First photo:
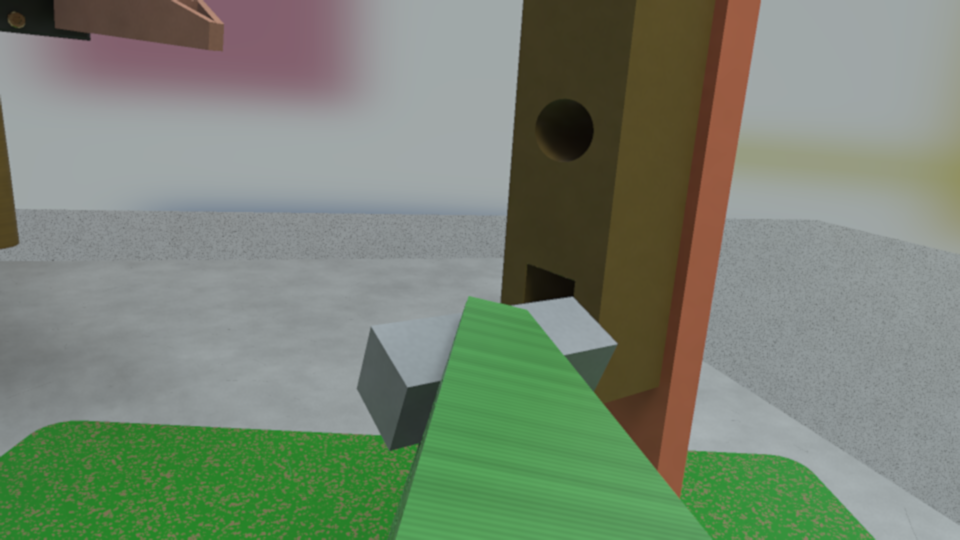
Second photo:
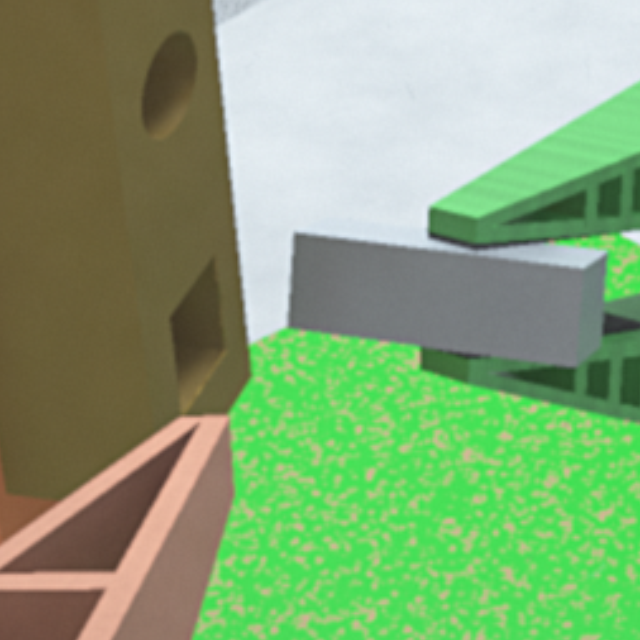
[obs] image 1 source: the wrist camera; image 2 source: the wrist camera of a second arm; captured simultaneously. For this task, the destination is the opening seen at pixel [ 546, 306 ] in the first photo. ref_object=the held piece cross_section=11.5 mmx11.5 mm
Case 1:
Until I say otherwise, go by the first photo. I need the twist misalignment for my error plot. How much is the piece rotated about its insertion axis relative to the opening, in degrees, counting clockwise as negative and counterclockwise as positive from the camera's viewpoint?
-22°
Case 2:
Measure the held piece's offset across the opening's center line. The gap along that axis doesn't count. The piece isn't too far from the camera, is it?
No, it isn't.
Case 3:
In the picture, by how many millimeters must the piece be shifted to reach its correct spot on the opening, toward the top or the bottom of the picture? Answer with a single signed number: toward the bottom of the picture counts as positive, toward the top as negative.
-8.0 mm
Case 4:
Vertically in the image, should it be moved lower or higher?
Higher
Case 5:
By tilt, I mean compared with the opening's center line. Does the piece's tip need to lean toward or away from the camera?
It needs to lean away from the camera.
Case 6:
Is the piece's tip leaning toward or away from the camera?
It's leaning toward the camera.
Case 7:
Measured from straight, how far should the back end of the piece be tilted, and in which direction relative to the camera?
2°, toward the camera
